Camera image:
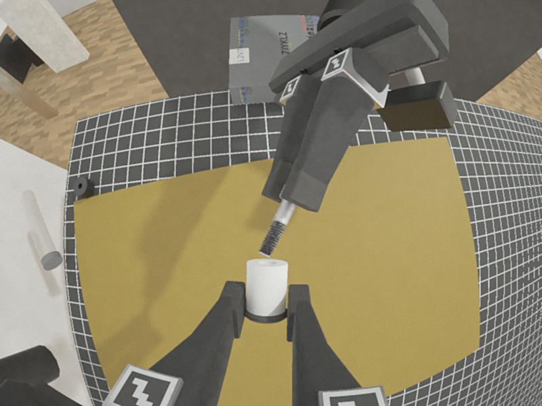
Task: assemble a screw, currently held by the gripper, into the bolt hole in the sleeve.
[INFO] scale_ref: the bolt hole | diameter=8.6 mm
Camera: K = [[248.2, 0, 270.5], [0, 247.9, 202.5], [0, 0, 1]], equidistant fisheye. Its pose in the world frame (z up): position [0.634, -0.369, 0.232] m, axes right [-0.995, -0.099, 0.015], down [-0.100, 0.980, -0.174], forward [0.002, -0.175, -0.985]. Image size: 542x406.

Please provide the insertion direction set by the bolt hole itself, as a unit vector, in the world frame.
[-0.07, 0.99, -0.13]

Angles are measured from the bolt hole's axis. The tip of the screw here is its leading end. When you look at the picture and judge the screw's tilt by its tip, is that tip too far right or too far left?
The tip is too far left.

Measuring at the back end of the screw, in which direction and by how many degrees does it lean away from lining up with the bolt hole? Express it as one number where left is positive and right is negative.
-24°
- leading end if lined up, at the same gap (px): x=267, y=258
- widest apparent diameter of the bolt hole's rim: 19 px
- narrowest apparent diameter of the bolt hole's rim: 4 px

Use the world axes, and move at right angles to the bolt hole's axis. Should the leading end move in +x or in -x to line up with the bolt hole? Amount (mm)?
-x, 2 mm

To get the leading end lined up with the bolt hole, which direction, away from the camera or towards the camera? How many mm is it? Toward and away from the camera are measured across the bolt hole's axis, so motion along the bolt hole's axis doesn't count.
Hard to tell from this view: somewhere between 11 mm towards and 1 mm towards. I'd look again from closer, or from another side.
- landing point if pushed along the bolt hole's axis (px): x=263, y=258
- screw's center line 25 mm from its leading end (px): x=285, y=210

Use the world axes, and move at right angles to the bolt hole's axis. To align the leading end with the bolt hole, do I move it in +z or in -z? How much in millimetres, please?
Unclear from this view: probably between 2 mm +z and 13 mm +z. A closer look or another angle would help.

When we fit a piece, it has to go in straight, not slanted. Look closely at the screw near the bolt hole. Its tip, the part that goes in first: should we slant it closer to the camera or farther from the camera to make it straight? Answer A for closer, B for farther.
B
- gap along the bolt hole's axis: 2 mm
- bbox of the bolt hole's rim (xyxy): [257, 260, 276, 264]
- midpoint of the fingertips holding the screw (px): x=287, y=203
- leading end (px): x=264, y=255

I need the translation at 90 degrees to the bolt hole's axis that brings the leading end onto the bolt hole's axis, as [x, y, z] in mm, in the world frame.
[-1.8, 1.1, 9.3]

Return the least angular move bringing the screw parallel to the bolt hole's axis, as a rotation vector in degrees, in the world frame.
[-12, 2, 24]
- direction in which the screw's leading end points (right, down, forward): [-0.43, 0.87, -0.23]
